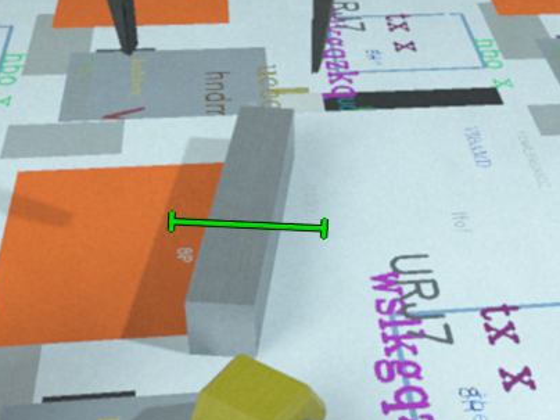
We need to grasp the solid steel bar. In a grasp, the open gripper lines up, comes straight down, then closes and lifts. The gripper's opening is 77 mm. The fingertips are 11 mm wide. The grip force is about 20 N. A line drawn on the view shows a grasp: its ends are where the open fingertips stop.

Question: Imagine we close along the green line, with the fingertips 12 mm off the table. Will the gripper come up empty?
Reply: No
